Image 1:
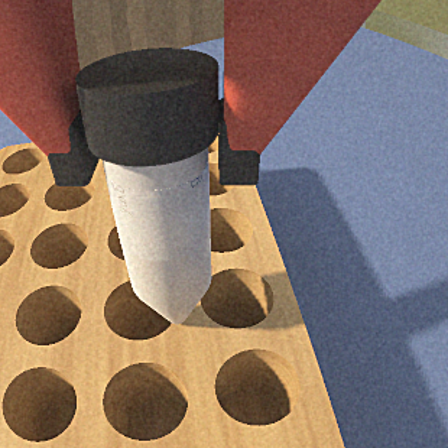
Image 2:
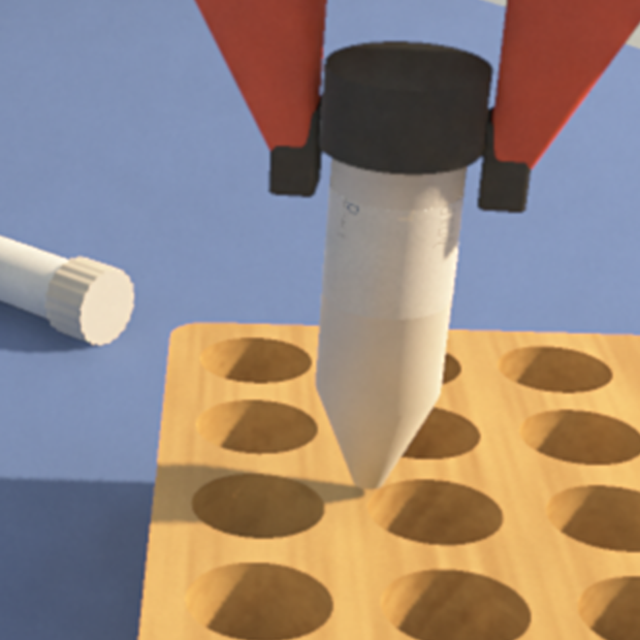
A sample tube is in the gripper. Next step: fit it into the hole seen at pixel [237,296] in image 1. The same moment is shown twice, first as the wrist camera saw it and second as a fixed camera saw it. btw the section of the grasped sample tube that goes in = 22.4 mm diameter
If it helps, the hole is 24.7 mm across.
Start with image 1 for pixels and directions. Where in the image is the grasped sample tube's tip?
(177, 316)
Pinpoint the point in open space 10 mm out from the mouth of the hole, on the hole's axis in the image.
(238, 279)
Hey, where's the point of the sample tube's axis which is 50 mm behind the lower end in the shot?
(159, 189)
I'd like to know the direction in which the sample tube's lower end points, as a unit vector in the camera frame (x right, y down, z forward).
[0.01, 0.79, 0.61]
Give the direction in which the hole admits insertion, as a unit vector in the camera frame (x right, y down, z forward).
[0.00, 0.76, 0.65]
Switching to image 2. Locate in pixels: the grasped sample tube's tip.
(367, 481)
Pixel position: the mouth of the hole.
(258, 504)
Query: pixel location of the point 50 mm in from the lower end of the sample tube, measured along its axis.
(392, 231)
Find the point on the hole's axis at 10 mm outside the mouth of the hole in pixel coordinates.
(260, 457)
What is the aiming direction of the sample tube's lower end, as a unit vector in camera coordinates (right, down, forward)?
[-0.01, 0.85, 0.53]
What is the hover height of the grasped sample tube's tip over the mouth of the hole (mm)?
2 mm
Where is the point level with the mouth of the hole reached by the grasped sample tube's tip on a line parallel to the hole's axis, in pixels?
(366, 492)
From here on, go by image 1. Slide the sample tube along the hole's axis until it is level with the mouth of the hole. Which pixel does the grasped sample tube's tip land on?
(177, 320)
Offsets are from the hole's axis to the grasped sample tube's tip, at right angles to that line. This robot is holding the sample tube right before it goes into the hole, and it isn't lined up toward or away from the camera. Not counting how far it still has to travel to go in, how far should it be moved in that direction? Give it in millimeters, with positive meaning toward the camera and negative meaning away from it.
-9 mm
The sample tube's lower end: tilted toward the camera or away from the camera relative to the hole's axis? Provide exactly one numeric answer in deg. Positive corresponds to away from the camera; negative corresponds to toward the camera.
-3
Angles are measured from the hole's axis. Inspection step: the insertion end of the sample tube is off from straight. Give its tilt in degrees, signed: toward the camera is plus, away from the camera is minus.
3°
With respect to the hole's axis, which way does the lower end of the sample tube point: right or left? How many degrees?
0°
